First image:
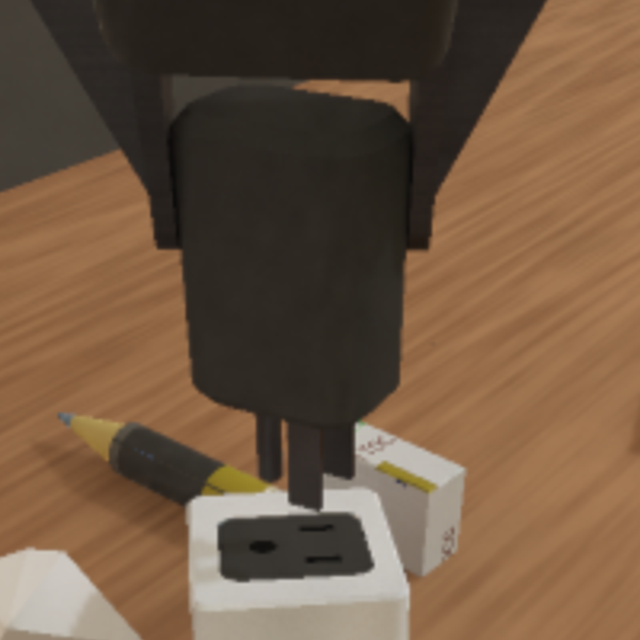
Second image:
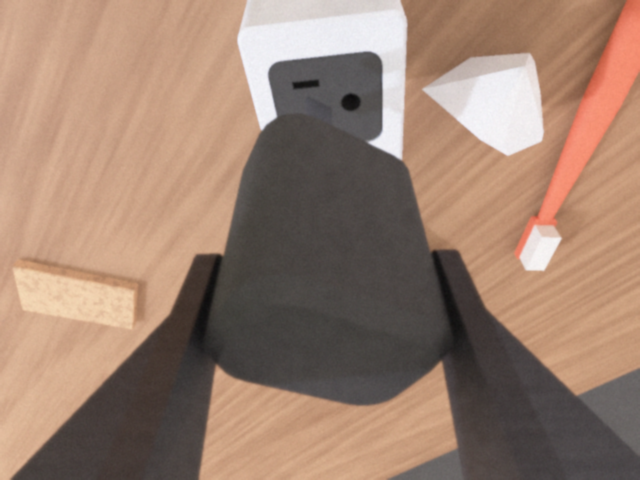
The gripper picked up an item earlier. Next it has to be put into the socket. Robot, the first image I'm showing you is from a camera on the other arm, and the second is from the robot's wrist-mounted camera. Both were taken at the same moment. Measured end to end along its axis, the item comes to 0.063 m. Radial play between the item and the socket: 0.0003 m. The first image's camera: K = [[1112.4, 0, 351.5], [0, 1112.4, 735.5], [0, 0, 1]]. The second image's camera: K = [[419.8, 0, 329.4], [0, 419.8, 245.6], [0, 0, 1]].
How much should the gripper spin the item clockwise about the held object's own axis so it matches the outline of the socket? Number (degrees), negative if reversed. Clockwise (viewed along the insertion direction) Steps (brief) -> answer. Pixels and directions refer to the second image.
Across its leading end, its midline runs from [294, 120] to [353, 147]
Matched to the socket, that would run from [292, 137] to [358, 130]
So it's rolled about 34° clockwise
Answer: -34
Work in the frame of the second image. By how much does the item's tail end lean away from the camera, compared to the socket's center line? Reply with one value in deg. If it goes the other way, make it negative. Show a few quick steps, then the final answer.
Leading end at [325, 134]
50 mm back along its center line: [327, 292]
If it were straight, that would be at [330, 308]
The difference has a component of 14.4 px nearer to the camera
At about 3.26 px/mm, that's 14.4 / 3.26 = 4.4 mm
Its tail end leans asin(4.4 / 50) = 5° that way, so its leading end points further from the camera
Answer: -5
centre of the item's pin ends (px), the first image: [297, 485]
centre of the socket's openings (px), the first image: [293, 544]
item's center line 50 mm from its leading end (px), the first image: [292, 199]
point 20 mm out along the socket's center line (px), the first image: [290, 445]
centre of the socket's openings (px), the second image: [328, 104]
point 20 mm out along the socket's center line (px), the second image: [330, 151]
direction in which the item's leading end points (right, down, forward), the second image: [-0.02, -0.71, 0.71]
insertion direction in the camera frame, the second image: [-0.02, -0.76, 0.64]
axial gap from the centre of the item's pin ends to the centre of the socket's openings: 12.0 mm
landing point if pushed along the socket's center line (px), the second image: [324, 107]
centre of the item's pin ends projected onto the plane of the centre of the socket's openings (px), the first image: [299, 542]
